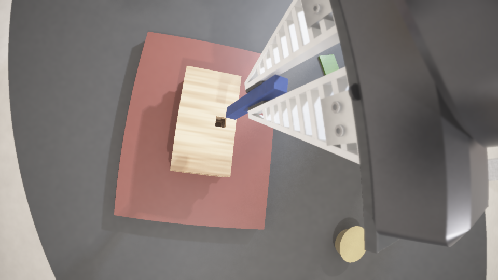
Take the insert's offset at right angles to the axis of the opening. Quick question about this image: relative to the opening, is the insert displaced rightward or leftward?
It's displaced rightward.
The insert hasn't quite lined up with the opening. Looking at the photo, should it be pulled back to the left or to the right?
It should be pulled back to the left.
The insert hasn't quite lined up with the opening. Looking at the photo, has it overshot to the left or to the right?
It has overshot to the right.
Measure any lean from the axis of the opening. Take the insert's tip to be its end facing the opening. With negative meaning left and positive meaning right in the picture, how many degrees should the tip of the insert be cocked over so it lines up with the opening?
8°
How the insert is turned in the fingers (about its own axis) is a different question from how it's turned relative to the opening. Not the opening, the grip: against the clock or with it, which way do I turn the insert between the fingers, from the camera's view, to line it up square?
against
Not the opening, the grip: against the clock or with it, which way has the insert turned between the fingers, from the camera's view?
with
